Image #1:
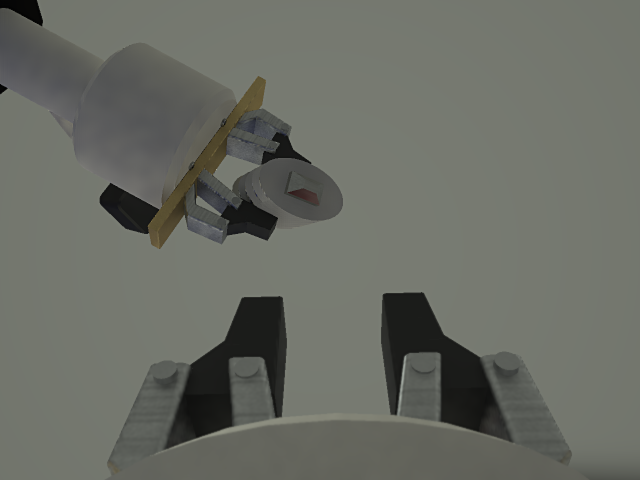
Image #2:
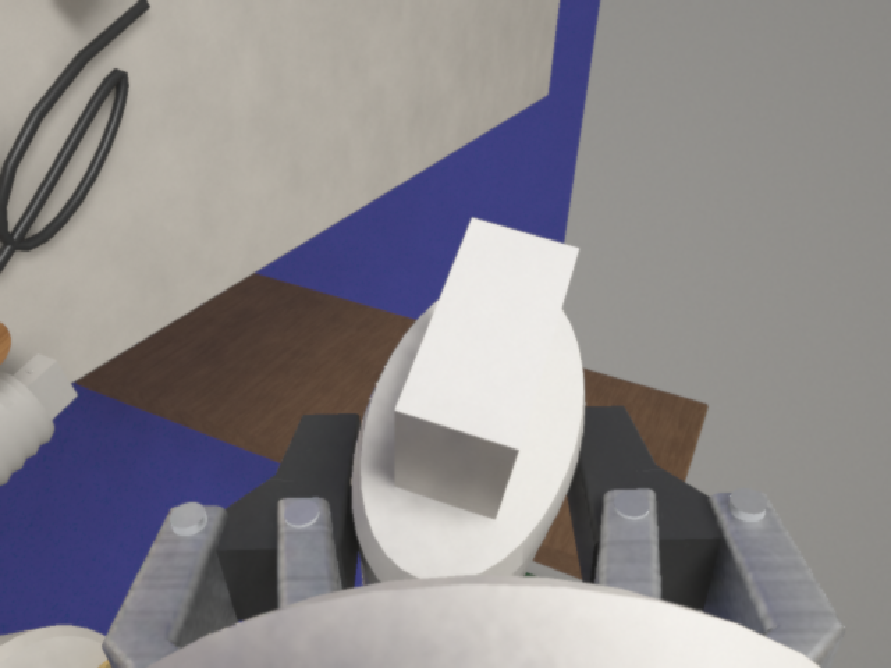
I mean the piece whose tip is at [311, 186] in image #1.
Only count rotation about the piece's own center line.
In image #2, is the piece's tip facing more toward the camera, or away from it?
Away

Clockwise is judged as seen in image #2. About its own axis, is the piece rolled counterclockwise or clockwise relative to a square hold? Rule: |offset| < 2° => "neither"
Clockwise
